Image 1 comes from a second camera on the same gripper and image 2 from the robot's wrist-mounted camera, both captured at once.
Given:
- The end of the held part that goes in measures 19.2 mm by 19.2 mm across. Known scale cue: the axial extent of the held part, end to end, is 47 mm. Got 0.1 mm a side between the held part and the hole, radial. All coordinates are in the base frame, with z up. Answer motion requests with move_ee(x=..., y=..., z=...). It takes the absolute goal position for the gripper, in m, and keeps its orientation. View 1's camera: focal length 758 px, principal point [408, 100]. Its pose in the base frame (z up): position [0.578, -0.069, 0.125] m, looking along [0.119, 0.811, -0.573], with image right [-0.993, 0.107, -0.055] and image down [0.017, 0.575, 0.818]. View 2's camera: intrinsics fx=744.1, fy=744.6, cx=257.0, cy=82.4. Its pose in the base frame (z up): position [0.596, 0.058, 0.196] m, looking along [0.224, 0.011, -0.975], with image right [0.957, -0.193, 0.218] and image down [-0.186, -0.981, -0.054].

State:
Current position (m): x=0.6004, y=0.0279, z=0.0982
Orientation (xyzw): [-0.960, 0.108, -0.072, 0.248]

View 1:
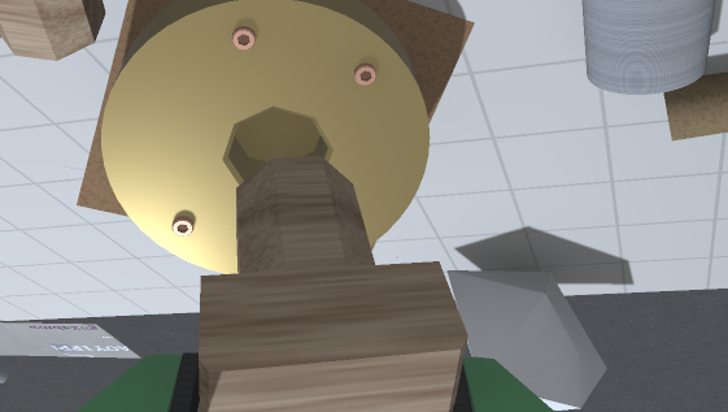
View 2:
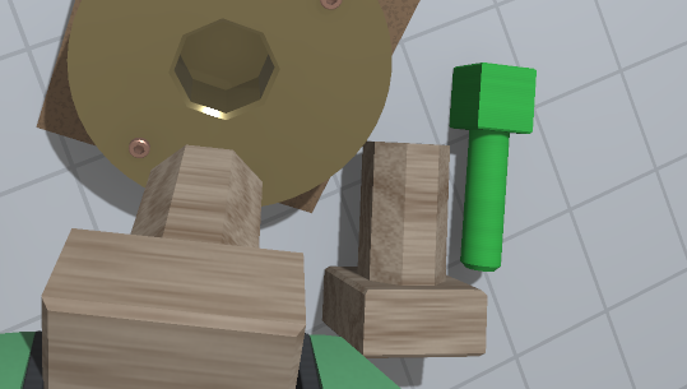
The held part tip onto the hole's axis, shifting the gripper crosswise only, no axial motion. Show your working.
Now at x=0.6004, y=0.0279, z=0.0982
Move by x=0.0040, y=0.0075, z=0.0049
x: 0.6004 + 0.0040 = 0.6044
y: 0.0279 + 0.0075 = 0.0354
z: 0.0982 + 0.0049 = 0.1031
Answer: move_ee(x=0.6044, y=0.0354, z=0.1031)
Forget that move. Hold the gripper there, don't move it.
move_ee(x=0.6004, y=0.0279, z=0.0982)
